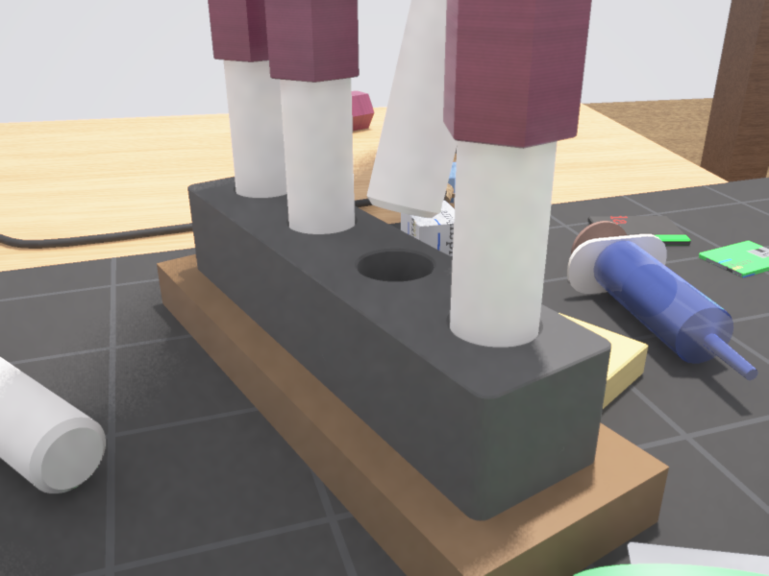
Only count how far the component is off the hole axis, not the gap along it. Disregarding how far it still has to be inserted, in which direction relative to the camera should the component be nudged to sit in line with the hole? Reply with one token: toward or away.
toward
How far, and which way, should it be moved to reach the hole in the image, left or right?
2 mm left
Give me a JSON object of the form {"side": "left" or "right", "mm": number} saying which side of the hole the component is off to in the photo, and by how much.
{"side": "right", "mm": 2}
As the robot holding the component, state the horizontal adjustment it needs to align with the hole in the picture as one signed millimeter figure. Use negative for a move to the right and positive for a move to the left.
+2 mm
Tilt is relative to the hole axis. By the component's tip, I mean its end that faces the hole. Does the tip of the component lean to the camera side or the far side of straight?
It leans to the camera side, by 17°.
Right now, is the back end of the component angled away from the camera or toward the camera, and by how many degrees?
Away from the camera, 17 degrees
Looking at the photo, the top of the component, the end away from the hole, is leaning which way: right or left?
right
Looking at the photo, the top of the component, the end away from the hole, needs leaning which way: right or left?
left
